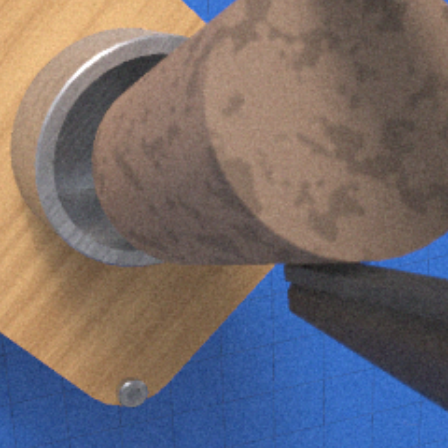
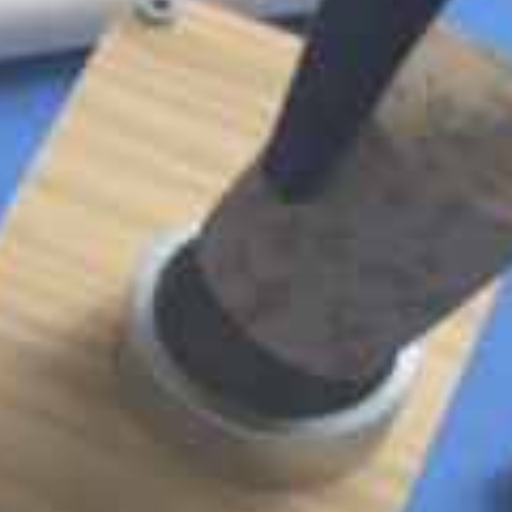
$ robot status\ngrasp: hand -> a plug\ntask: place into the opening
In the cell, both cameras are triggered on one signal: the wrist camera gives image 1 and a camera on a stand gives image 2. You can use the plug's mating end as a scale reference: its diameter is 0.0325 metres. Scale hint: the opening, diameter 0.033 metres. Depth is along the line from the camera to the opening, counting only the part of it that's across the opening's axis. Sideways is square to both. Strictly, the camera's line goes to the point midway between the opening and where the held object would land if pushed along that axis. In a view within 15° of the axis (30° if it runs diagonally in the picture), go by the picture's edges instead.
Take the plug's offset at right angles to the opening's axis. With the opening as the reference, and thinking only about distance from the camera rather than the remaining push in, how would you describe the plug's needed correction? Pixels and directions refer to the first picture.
Closer to the camera

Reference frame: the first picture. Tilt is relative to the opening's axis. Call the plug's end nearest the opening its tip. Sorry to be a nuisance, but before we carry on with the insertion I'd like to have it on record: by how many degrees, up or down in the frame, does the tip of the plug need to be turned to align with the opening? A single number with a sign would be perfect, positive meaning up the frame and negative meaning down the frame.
+21.3°

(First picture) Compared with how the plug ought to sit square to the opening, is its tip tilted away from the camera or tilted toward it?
Away from the camera

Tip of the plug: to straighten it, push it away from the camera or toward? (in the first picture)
Toward

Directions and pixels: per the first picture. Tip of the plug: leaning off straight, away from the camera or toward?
Away

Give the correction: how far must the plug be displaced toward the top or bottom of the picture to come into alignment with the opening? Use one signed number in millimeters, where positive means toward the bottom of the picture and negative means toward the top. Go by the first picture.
+0.7 mm

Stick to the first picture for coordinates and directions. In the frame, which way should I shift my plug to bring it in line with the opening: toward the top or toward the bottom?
bottom

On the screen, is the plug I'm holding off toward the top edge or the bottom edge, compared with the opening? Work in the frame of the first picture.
top
